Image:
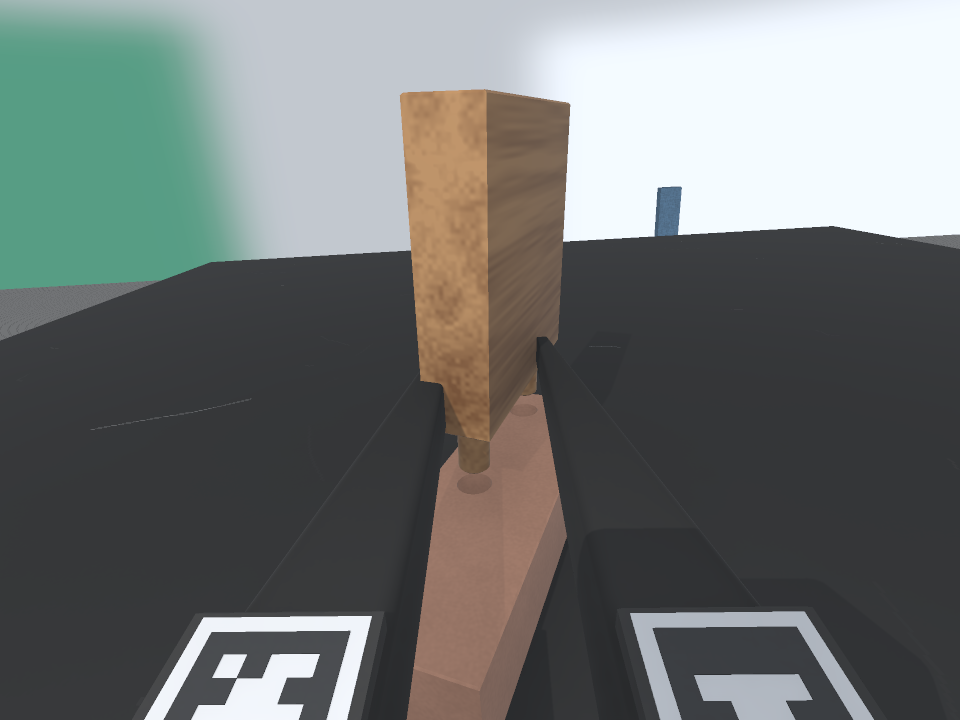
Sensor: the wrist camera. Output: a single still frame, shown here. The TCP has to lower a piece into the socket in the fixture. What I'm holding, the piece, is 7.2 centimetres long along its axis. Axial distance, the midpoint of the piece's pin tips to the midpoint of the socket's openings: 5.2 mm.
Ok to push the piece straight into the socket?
Not yet. Swing the piece's back end 3° left and 3° to the far side, pivoting on its tip. Then slide it straight in.

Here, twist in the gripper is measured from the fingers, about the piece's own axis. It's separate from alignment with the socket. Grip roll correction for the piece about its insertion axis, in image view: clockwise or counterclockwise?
counterclockwise

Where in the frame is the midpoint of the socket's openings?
(502, 442)

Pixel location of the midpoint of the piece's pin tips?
(502, 423)

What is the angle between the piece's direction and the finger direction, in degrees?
90

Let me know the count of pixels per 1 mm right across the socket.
3.9

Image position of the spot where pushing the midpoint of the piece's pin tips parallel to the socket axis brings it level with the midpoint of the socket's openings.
(503, 441)

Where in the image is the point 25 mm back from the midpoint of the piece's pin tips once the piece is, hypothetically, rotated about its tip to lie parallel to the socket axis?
(497, 328)
